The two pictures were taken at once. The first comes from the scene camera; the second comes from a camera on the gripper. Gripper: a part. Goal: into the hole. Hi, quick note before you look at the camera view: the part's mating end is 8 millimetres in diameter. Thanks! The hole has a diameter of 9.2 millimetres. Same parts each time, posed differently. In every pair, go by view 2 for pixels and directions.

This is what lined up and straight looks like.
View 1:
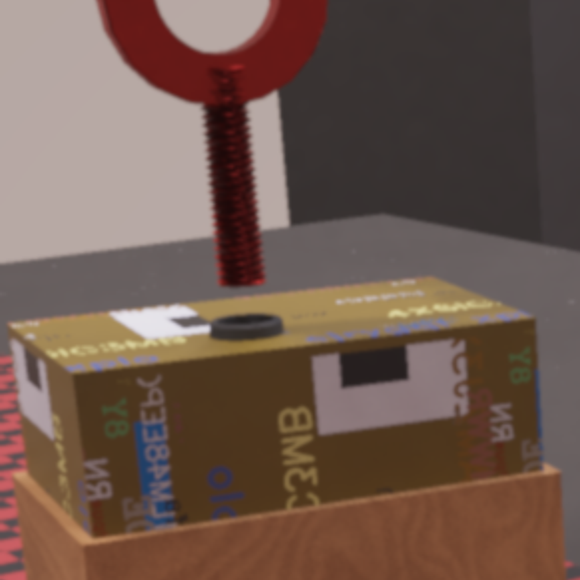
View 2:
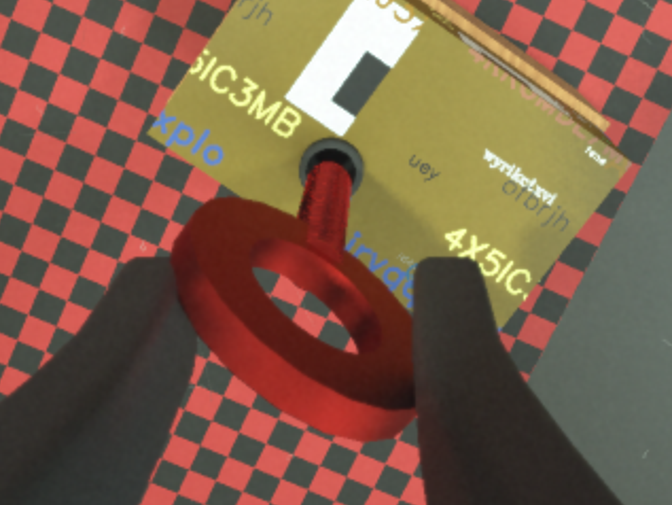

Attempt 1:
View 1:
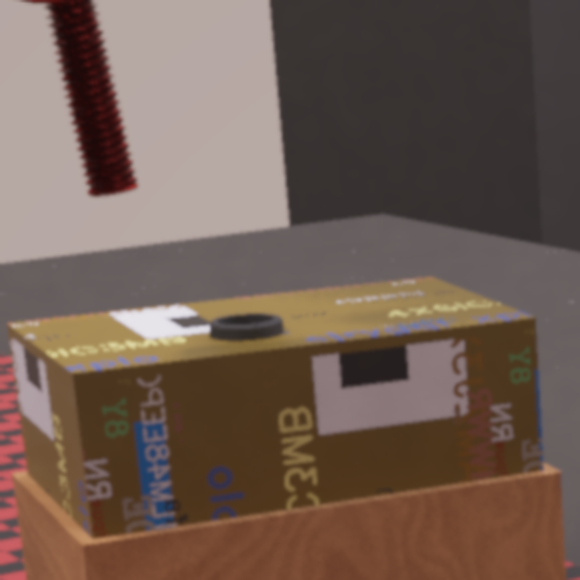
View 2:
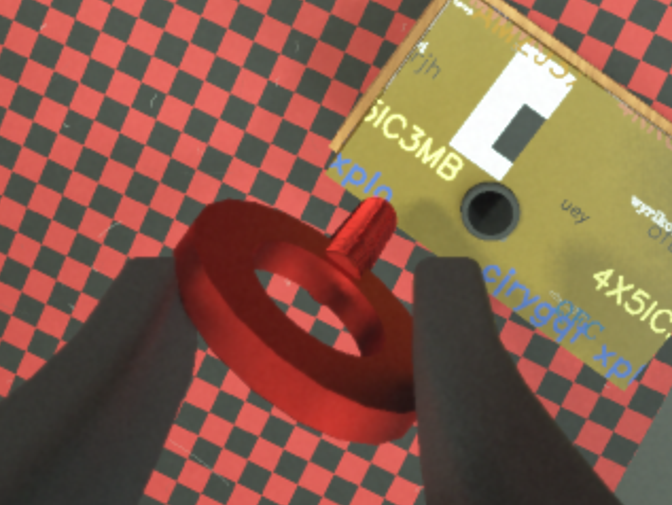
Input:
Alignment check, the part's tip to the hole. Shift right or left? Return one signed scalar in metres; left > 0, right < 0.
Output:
-0.0213

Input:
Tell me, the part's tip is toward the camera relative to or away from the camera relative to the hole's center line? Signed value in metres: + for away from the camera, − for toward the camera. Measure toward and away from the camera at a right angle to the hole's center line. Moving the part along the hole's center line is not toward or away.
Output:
-0.0050

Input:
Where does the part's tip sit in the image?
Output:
(375, 218)

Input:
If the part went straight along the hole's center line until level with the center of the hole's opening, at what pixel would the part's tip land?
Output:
(385, 182)

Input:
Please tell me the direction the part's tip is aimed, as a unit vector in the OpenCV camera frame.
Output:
[0.17, -0.03, 0.98]

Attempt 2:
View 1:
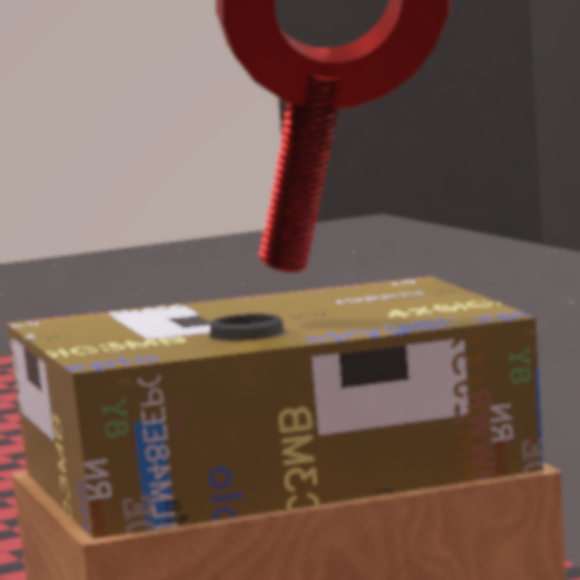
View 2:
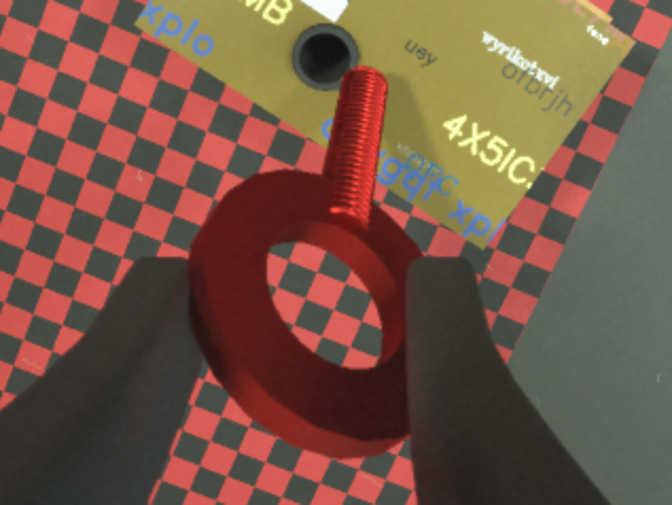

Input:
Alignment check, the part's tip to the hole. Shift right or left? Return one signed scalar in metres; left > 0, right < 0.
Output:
0.0073

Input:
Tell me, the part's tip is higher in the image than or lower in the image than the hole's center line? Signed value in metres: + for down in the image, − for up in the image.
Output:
0.0028

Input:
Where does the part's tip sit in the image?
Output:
(364, 84)

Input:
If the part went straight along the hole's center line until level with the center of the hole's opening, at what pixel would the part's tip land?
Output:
(365, 74)

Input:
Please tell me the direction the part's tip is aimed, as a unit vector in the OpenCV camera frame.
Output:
[0.08, -0.53, 0.84]

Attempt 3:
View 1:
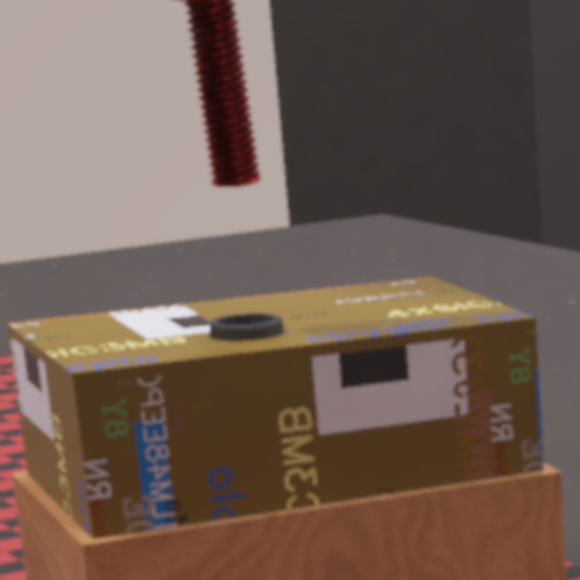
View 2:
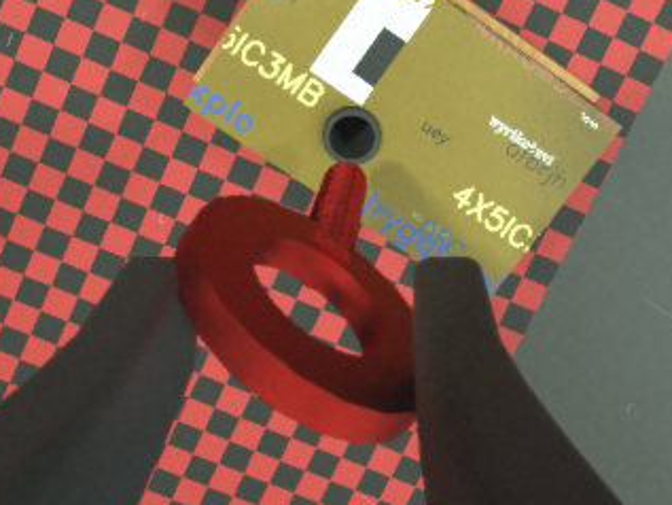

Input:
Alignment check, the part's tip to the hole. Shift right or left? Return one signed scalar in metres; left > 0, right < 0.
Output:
-0.0011

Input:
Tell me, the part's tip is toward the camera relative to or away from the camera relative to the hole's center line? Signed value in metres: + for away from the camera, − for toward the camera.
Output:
0.0017

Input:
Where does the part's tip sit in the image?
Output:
(345, 182)

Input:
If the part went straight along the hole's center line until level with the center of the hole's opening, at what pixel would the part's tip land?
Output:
(346, 145)

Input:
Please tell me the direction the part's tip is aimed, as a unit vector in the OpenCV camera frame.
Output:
[0.05, -0.17, 0.98]
